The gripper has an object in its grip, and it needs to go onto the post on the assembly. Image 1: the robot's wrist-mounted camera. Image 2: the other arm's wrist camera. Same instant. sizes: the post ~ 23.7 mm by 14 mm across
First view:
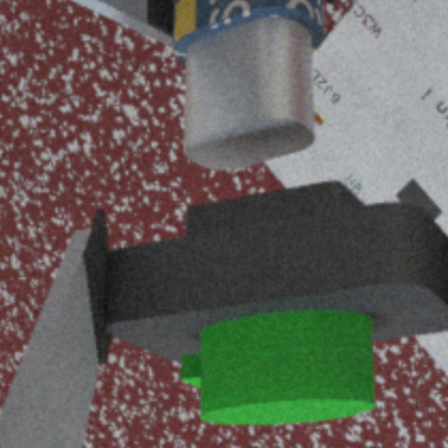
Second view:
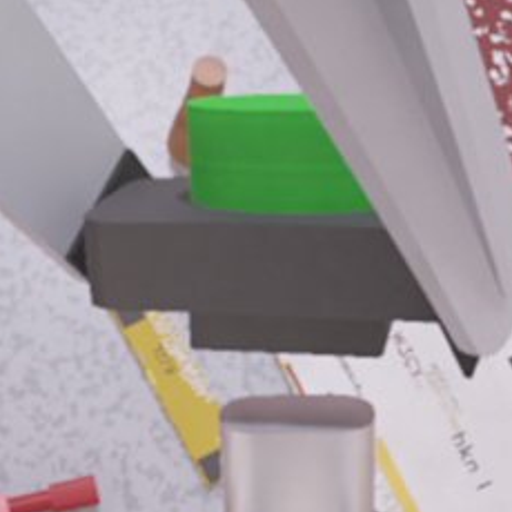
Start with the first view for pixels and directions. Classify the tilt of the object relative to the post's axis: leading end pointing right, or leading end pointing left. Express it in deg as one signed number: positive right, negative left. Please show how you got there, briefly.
Leading end at [281, 211]
30 mm back along its center line: [285, 376]
If it were straight, that would be at [284, 374]
The difference has a component of 1.5 px right
At about 5.91 px/mm, that's 1.5 / 5.91 = 0.3 mm
Its rear end leans asin(0.3 / 30) = 1° that way, so its leading end points left
Final answer: -1
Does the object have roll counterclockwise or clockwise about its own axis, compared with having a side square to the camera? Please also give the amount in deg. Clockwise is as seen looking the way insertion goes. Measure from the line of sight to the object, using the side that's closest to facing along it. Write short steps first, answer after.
Across its leading end, its midline runs from [208, 224] to [359, 197]
Square to the camera, that would run from [199, 213] to [364, 209]
So it's rolled about 23° counterclockwise
Final answer: counterclockwise, 23°
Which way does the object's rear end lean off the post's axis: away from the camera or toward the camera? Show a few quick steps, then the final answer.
If it were straight, the object would be seen about 67° from end-on
It's seen about 69° from end-on
Its rear end leans 69 - 67 = 2° away from the camera, so its leading end points toward the camera
Final answer: away
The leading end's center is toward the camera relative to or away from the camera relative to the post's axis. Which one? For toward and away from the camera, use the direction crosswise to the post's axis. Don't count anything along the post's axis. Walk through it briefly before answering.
The first view: leading end at [281, 211], post at [249, 145]
The second view: leading end at [295, 333], post at [296, 413]
Let g be the gap along the axis, d the offset away from the first view's camera, and s the offset to the right in the first view
s ≈ 5.7 mm
In the first view it looks 11.7 mm out along the axis: 0.89 g + 0.45 d - 0.01 s = 11.7
In the second view it looks 0.1 mm across the axis (right is positive): 0.57 d - 0.82 s = 0.1
Solving: g = 9.0 mm, d = 8.4 mm
Final answer: away
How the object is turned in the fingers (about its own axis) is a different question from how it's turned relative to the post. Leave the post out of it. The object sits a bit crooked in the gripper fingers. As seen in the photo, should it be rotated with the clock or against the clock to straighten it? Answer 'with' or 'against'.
with
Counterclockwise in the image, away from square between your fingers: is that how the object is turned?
Yes
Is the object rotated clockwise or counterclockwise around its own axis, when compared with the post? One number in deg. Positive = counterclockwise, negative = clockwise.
-8
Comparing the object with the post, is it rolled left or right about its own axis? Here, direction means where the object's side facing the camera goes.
right
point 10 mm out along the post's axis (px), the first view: [249, 197]
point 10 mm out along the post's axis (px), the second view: [294, 351]
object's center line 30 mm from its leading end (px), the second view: [292, 143]
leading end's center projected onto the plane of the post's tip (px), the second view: [296, 386]
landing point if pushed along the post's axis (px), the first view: [281, 165]
